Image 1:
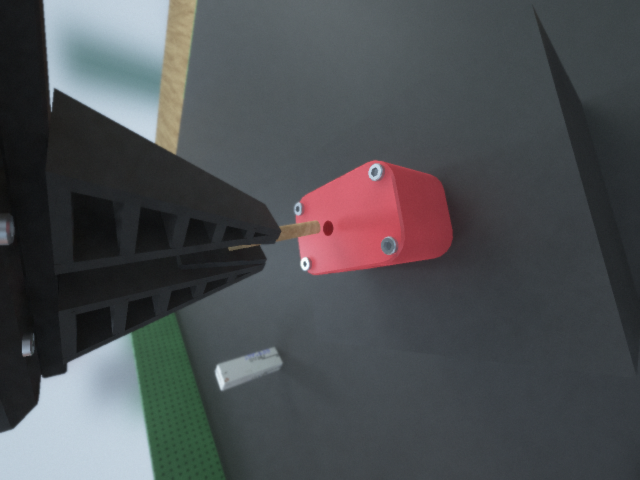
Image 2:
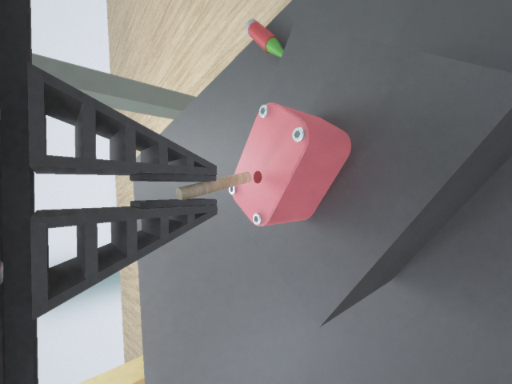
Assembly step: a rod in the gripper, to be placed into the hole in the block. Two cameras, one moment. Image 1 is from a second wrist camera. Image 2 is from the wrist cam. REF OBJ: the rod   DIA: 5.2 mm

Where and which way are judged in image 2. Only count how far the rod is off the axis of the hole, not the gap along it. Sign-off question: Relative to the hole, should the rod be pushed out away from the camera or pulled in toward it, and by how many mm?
In toward the camera, 0.8 mm

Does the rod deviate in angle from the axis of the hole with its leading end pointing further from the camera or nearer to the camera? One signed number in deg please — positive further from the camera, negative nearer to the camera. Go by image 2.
1

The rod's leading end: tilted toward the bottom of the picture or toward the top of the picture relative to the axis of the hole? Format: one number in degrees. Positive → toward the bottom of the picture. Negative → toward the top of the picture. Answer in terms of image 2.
-12
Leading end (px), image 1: (316, 226)
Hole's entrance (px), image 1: (328, 228)
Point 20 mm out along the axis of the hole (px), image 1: (286, 227)
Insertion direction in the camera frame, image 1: [0.76, -0.01, 0.65]
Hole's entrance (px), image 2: (257, 177)
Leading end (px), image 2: (247, 177)
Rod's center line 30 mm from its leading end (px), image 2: (190, 191)
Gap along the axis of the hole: 5.4 mm
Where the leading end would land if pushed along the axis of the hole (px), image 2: (256, 177)
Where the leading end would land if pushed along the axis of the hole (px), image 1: (327, 227)
